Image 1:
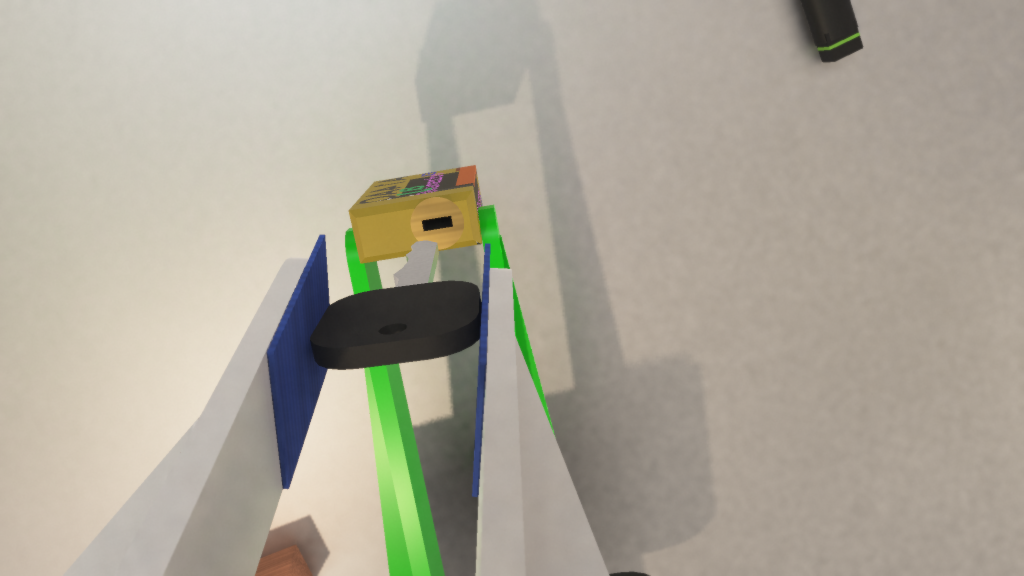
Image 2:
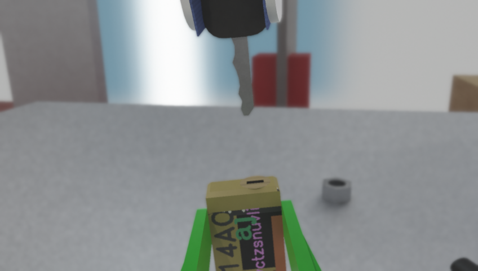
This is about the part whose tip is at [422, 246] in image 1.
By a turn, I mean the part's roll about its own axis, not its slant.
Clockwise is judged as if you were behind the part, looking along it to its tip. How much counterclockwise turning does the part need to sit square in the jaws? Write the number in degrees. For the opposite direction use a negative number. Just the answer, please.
-11

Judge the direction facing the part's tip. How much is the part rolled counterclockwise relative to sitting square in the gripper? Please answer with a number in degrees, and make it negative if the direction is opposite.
-11
